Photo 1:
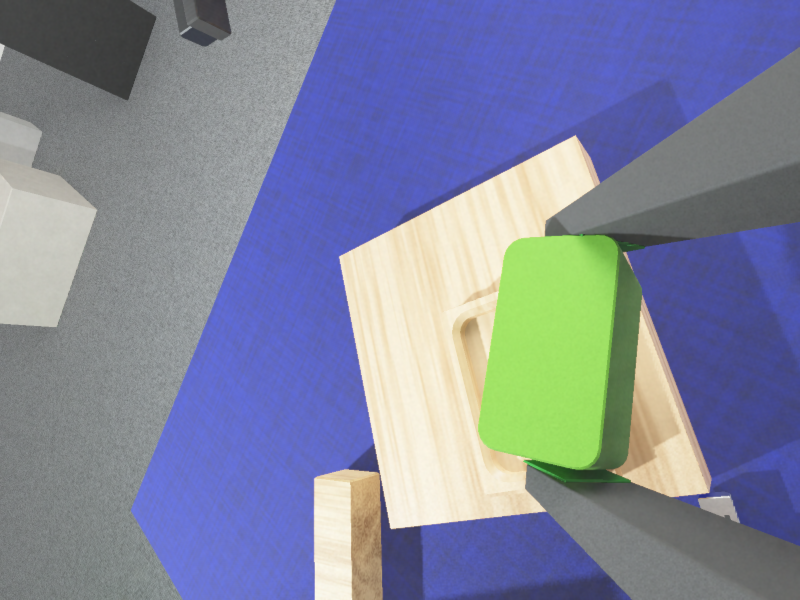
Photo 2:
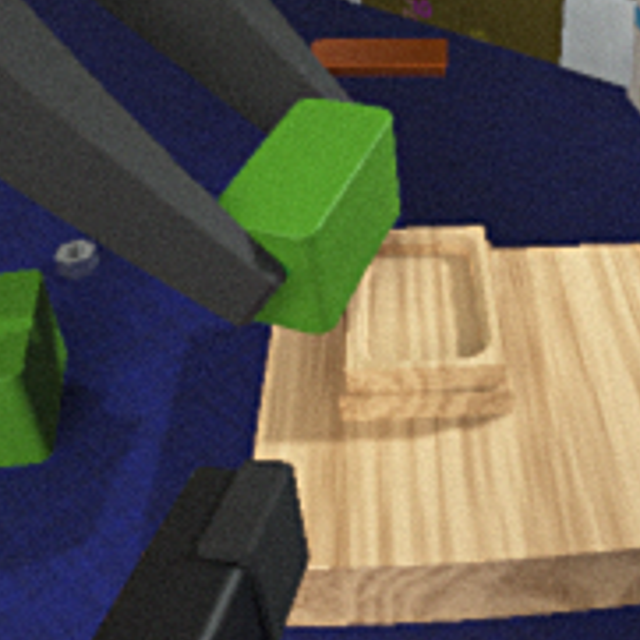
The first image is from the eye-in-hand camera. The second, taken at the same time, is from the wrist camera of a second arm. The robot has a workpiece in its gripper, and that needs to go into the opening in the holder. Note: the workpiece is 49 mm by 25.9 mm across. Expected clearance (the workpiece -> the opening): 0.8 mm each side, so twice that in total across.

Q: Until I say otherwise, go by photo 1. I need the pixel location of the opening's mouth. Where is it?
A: x=511, y=385
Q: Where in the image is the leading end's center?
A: x=581, y=365
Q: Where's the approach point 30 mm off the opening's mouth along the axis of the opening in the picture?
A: x=468, y=388
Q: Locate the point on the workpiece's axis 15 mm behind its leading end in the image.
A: x=565, y=354
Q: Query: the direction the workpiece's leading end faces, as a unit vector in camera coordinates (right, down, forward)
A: [0.56, 0.28, 0.78]
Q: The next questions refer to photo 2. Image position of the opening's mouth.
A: x=421, y=290
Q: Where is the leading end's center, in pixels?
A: x=321, y=257
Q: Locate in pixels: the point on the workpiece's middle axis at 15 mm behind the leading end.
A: x=312, y=209
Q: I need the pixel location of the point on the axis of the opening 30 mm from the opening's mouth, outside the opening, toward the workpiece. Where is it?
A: x=418, y=185
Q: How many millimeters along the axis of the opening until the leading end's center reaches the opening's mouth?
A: 10.8 mm
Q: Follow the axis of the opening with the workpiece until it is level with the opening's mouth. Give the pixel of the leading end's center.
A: x=324, y=293
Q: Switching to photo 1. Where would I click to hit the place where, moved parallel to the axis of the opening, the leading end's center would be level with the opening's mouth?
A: x=591, y=365
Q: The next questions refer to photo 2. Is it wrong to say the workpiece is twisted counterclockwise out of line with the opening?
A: Yes
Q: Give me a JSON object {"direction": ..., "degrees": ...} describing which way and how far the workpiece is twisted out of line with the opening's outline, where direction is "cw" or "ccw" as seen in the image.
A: {"direction": "cw", "degrees": 22}
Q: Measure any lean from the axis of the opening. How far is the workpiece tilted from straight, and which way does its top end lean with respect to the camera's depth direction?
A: 9 degrees, top end toward the camera
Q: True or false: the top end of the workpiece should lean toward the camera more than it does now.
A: False
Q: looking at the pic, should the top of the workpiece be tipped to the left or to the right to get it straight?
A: right
